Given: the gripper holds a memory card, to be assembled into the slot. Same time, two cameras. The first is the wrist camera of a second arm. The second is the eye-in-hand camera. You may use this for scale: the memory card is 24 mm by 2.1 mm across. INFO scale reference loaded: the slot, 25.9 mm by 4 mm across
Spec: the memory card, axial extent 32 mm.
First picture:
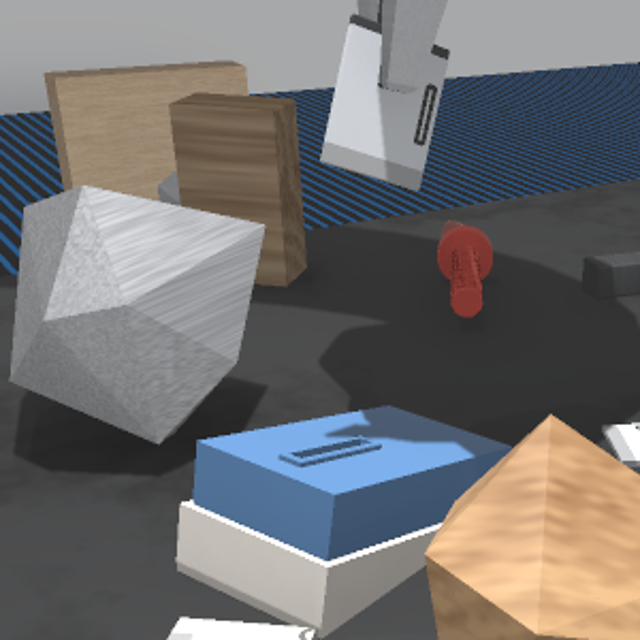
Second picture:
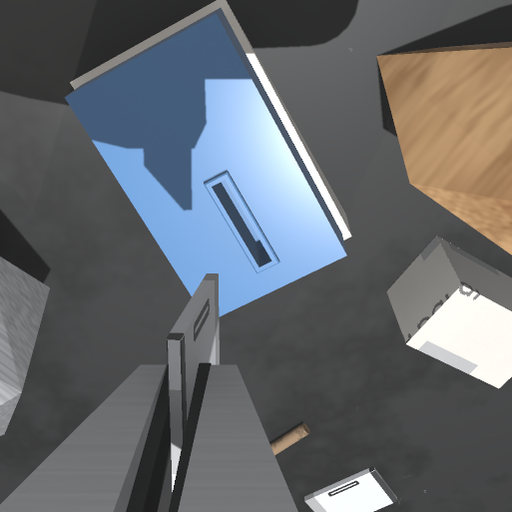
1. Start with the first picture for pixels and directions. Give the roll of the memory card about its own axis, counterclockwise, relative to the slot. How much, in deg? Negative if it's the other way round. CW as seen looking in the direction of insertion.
-28
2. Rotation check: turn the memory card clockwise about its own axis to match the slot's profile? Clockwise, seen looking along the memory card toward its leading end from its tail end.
no
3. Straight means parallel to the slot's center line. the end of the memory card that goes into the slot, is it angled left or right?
left
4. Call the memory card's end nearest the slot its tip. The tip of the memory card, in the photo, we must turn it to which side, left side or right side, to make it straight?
right
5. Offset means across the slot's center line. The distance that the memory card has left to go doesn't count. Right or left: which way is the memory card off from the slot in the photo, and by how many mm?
Right, 1.9 mm
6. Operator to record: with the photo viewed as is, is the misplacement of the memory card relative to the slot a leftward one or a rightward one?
Rightward
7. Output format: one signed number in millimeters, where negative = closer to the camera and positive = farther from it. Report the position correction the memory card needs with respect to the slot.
-3.3
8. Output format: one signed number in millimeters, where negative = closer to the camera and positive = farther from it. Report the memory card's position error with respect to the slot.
3.3
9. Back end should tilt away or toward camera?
toward
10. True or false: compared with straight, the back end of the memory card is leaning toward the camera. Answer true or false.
false
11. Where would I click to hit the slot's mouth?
(332, 447)
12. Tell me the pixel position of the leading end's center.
(370, 176)
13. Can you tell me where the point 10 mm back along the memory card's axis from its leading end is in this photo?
(380, 132)
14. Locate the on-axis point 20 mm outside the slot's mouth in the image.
(341, 367)
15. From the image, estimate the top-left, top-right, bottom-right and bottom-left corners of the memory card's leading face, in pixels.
(319, 161), (323, 162), (418, 191), (415, 190)
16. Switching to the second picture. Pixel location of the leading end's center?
(213, 336)
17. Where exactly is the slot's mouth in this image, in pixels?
(242, 224)
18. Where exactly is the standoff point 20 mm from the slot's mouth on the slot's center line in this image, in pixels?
(238, 254)
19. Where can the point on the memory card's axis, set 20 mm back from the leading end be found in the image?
(192, 383)
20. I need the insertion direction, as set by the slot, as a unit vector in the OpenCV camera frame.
[-0.01, -0.36, 0.93]
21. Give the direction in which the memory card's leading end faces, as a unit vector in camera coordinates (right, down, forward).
[0.07, -0.22, 0.97]
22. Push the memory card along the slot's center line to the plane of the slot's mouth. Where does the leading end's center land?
(233, 214)
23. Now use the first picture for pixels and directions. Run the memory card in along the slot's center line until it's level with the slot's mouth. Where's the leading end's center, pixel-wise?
(340, 444)
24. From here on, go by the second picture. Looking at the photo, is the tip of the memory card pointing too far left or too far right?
It's pointing too far right.
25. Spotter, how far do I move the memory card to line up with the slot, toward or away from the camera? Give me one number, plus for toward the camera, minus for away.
-2.6 mm
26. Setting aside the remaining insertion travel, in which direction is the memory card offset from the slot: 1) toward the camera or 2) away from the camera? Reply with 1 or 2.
1
